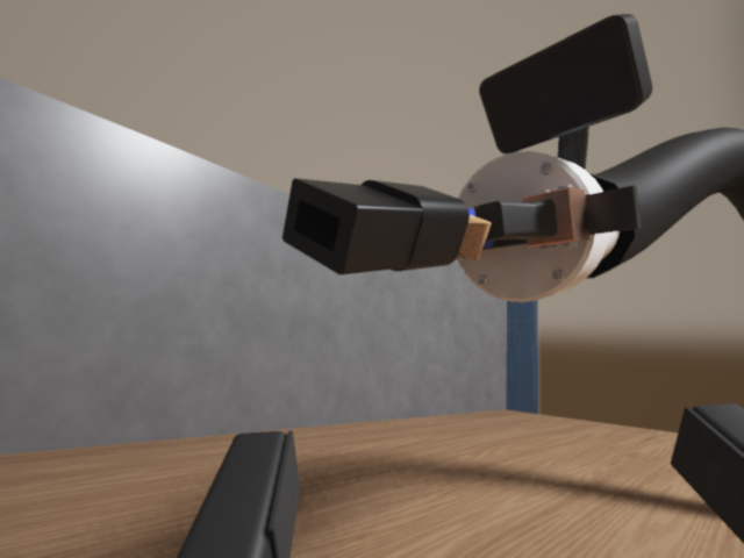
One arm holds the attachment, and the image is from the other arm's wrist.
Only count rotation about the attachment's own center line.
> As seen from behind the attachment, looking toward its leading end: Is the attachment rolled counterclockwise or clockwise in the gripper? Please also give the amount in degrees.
28 deg counterclockwise

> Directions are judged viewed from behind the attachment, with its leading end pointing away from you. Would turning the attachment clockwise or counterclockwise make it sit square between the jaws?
Clockwise

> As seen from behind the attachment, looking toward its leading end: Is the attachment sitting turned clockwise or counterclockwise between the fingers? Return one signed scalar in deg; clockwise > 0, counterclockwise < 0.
-28
